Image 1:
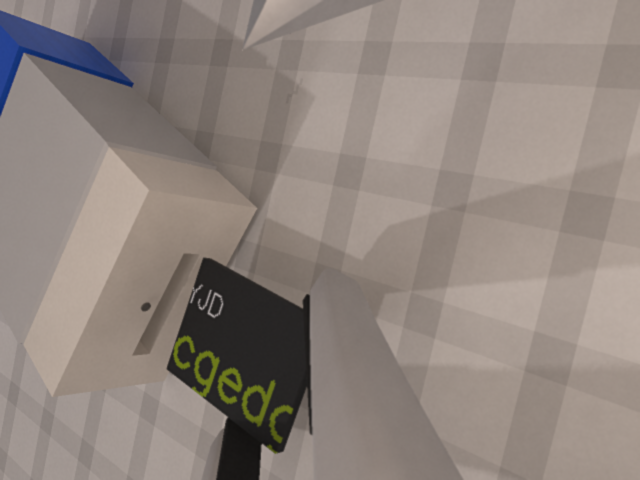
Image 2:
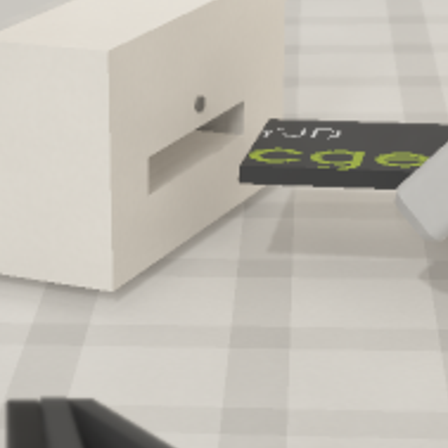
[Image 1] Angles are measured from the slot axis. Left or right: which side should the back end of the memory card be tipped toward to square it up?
Left
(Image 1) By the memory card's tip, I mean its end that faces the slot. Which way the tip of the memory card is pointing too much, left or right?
It points too much to the left.
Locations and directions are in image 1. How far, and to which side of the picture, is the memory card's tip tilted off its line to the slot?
12° to the left
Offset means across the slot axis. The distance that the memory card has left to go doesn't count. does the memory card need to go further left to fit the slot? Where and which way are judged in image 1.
yes
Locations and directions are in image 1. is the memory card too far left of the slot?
no
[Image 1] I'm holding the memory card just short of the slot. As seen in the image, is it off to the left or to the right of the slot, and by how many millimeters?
To the right, 2.5 mm
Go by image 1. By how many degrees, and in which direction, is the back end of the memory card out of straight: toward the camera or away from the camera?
9°, toward the camera
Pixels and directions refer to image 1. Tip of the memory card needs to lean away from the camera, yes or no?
No
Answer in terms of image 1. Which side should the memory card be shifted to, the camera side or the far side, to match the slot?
The far side, 1.2 mm.
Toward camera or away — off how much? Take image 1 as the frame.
1.2 mm toward the camera.
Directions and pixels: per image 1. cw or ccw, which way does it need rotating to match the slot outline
ccw
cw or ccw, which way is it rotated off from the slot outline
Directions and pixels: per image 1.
cw
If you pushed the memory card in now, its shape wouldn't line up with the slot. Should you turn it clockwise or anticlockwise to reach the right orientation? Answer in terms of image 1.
Turn it anticlockwise.
